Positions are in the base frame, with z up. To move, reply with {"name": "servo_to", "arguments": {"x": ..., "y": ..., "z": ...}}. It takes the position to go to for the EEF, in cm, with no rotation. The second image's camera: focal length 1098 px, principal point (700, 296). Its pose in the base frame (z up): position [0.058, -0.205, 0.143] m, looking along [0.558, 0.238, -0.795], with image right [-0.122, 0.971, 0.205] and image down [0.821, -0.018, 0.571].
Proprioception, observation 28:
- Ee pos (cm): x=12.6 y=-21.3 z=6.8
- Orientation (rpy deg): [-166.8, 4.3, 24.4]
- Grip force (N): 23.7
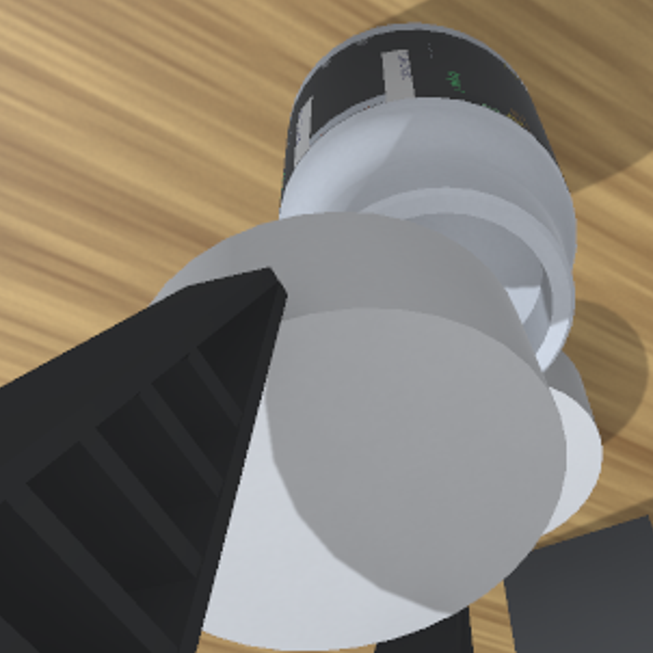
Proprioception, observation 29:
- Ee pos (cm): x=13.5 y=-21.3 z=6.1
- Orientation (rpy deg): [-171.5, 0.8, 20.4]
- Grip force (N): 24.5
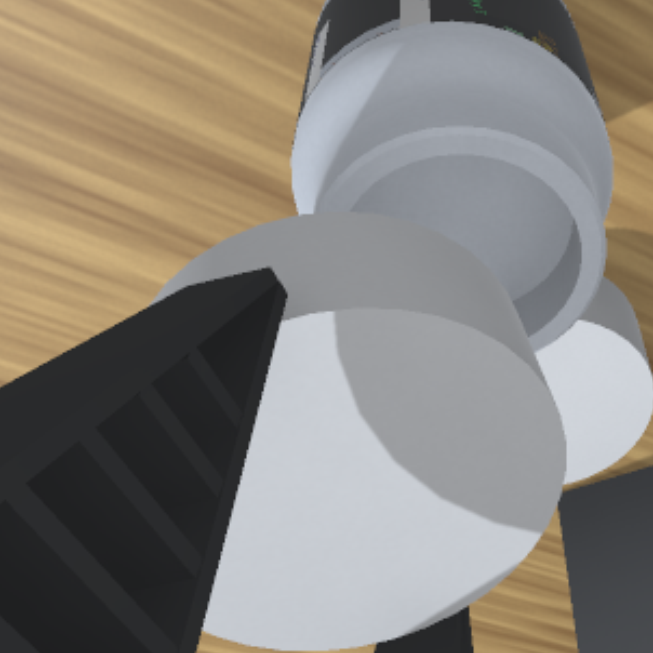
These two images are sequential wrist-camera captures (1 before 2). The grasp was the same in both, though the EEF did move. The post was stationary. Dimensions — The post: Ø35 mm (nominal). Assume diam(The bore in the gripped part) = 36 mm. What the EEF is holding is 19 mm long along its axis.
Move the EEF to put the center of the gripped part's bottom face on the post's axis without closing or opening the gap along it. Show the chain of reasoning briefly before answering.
Now at x=13.5 y=-21.3 z=6.1
Move by x=-0.4 y=1.4 z=0.0
x: 13.5 - 0.4 = 13.1
y: -21.3 + 1.4 = -19.9
z: 6.1 + 0.0 = 6.1
Answer: {"name": "servo_to", "arguments": {"x": 13.1, "y": -19.9, "z": 6.1}}

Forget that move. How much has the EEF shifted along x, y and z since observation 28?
x=0.9 y=0.0 z=-0.7

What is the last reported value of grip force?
24.5 N
